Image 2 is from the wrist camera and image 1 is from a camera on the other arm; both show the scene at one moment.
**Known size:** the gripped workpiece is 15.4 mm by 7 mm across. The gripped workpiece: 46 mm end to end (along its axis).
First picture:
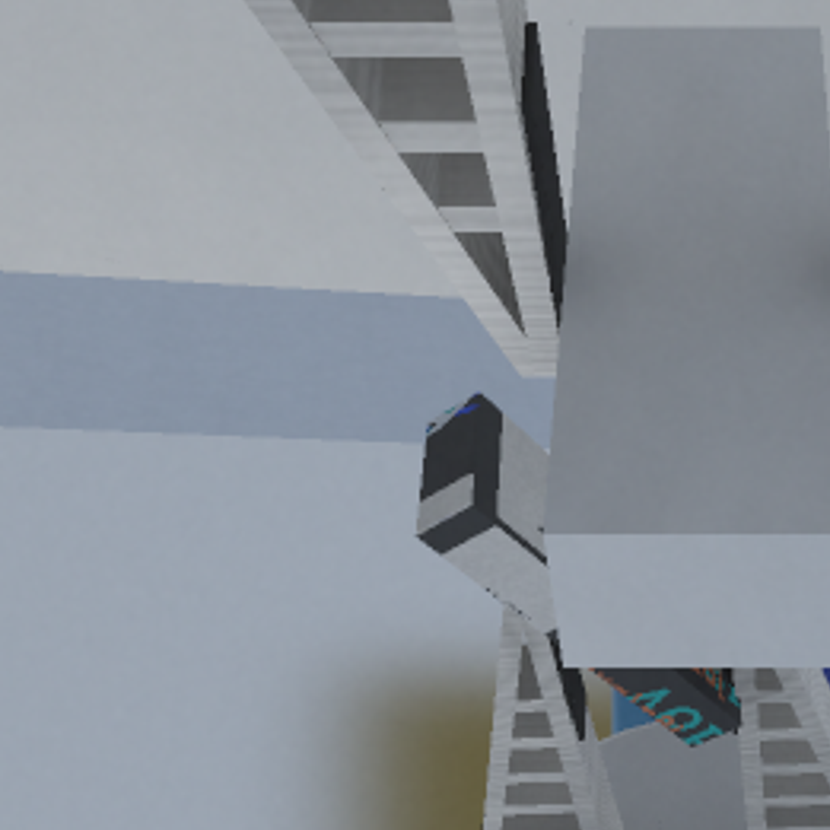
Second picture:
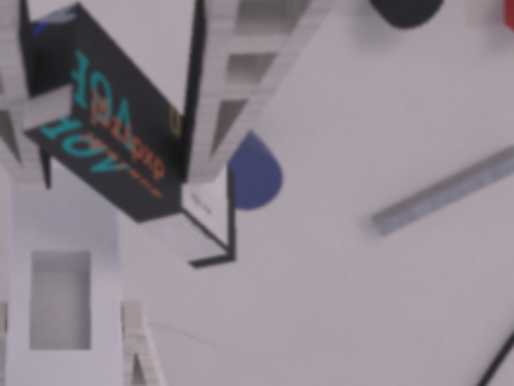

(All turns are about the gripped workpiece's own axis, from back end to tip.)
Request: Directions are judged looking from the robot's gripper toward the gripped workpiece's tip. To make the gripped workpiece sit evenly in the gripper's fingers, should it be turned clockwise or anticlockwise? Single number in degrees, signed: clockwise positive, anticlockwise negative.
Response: -4
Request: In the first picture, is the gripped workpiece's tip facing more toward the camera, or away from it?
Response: toward
